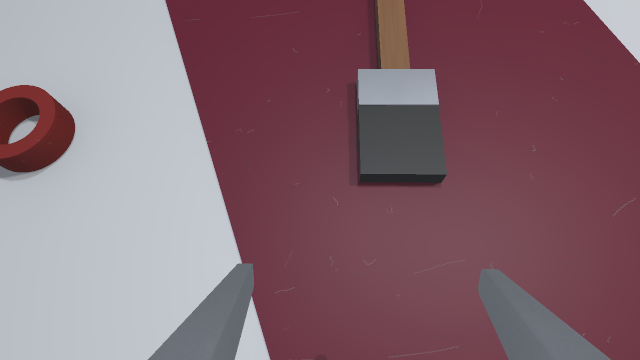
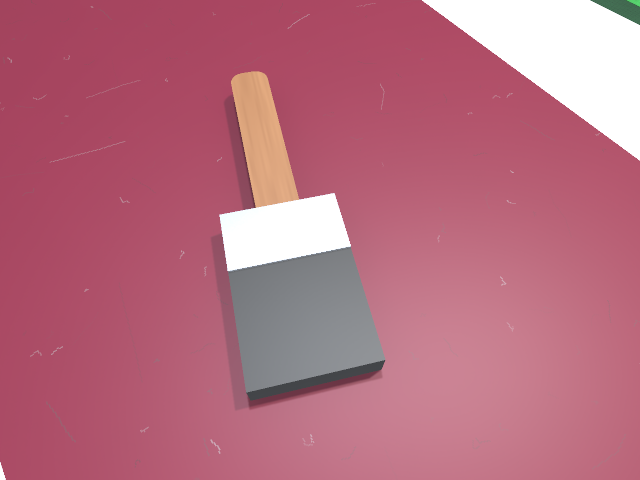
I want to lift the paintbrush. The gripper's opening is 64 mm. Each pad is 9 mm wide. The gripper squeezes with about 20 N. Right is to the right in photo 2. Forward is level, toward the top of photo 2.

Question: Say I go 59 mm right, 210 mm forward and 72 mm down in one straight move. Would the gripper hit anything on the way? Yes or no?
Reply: No
